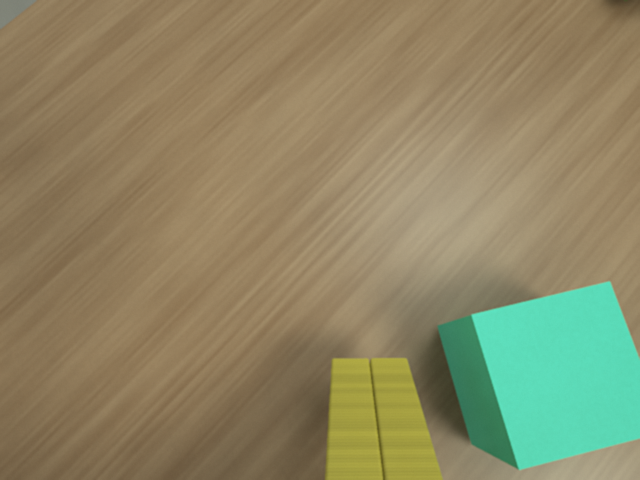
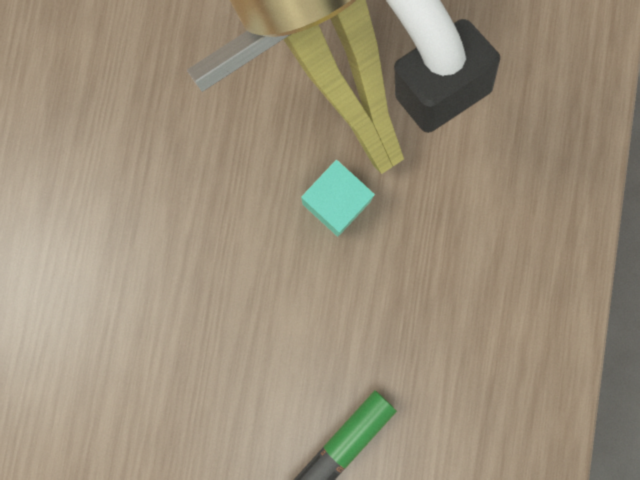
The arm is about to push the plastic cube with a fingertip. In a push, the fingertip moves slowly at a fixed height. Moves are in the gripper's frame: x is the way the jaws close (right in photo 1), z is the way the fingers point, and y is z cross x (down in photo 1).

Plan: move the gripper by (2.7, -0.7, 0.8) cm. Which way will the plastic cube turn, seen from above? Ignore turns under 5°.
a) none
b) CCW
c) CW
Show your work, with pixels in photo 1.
The push goes from (368, 376) to (499, 321).
In photo 1, it goes mostly right.
The center of mass is at (534, 370).
The push's line passes above the center of mass.
Pushing right, above the center of mass, turns it clockwise.
Answer: c
